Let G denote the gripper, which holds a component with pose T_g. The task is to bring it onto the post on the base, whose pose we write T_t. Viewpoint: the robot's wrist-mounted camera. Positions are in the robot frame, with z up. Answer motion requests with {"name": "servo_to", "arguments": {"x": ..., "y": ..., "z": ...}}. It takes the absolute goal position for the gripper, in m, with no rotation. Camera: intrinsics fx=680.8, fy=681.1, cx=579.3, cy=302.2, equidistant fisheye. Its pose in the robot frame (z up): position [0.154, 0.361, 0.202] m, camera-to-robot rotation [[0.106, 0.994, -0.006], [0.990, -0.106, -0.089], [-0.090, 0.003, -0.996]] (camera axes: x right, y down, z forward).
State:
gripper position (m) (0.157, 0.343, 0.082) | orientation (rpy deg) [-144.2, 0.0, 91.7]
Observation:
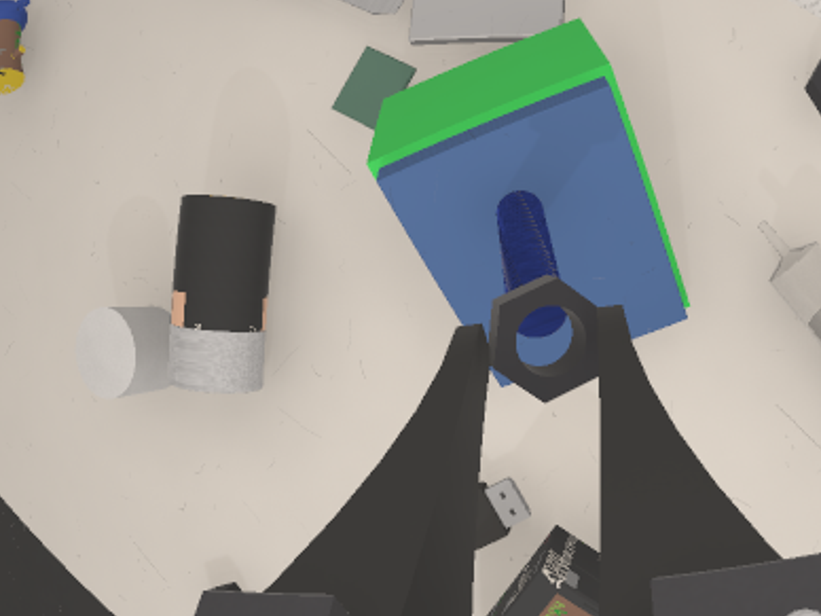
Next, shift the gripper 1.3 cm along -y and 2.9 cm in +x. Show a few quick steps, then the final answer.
Now at (0.157, 0.343, 0.082)
Move by (0.029, -0.013, 0.000)
x: 0.157 + 0.029 = 0.186
y: 0.343 - 0.013 = 0.330
z: 0.082 + 0.000 = 0.082
So: {"name": "servo_to", "arguments": {"x": 0.186, "y": 0.330, "z": 0.082}}
